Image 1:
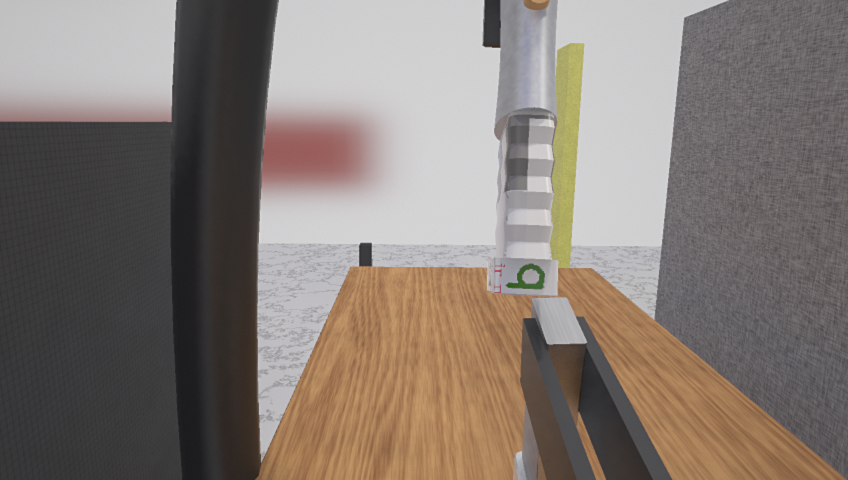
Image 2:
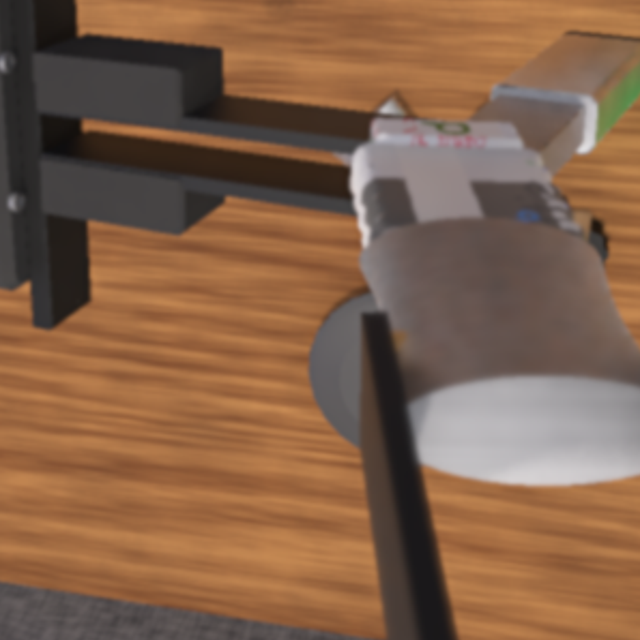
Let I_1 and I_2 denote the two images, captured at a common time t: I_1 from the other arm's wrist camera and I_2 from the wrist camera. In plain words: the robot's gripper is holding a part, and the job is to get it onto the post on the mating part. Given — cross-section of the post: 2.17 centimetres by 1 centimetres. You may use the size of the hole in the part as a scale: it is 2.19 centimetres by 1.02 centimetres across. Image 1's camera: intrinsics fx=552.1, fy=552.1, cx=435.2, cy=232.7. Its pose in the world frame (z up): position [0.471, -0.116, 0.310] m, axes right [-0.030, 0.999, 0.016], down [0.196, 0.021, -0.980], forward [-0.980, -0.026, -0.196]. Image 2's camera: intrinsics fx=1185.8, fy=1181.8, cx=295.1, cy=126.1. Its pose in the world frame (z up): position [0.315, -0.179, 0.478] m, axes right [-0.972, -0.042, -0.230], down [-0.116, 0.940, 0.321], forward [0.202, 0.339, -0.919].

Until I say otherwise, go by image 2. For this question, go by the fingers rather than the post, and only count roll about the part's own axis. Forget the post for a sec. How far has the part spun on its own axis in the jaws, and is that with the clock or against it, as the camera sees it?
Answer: 3.7 degrees with the clock
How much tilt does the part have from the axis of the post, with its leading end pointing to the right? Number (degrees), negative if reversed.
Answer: -28.9
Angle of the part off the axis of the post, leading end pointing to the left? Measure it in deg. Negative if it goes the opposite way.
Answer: 28.9
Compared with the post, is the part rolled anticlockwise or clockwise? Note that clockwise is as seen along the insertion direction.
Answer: clockwise
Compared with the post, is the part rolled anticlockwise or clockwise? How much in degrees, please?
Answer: clockwise, 3.7 degrees
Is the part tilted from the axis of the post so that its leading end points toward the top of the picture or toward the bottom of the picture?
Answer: up
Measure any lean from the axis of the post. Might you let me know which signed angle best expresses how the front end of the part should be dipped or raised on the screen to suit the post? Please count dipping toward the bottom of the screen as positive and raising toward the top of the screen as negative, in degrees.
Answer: +4.3°
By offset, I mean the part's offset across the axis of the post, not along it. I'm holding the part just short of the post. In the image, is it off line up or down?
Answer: up
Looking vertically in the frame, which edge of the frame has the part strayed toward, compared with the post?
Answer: The top edge
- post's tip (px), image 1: [557, 319]
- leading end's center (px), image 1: [518, 293]
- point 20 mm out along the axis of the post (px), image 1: [563, 252]
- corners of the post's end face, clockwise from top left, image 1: [531, 298], [566, 297], [587, 343], [547, 344]
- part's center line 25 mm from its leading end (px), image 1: [522, 197]
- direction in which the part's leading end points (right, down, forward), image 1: [-0.04, 1.00, -0.07]
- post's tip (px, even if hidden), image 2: [455, 196]
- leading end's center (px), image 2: [439, 157]
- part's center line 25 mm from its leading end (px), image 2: [461, 213]
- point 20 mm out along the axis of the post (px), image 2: [419, 230]
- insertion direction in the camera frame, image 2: [0.45, -0.26, 0.85]
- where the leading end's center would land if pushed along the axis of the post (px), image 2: [455, 144]
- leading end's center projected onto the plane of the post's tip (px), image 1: [517, 321]
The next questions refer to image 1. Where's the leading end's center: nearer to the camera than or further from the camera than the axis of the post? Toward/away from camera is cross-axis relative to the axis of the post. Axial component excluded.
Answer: nearer
